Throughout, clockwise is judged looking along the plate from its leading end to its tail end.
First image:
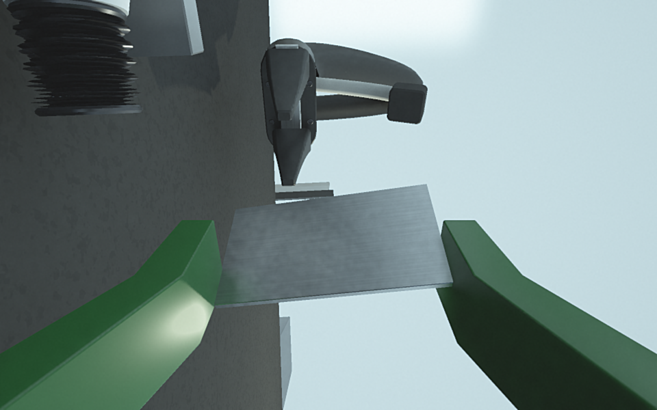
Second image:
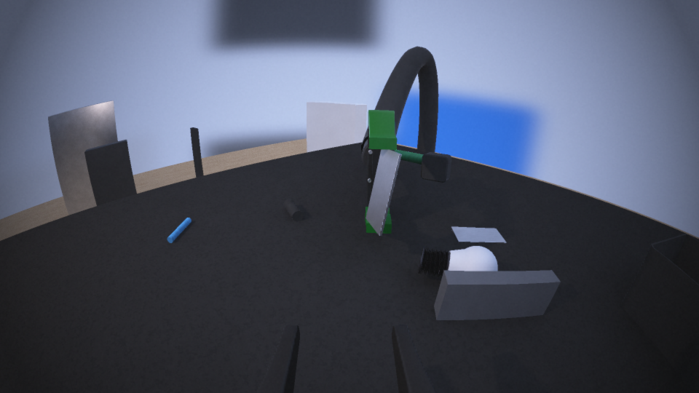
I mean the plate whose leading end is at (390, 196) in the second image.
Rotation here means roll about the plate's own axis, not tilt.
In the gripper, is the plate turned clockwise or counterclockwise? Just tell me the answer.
Clockwise
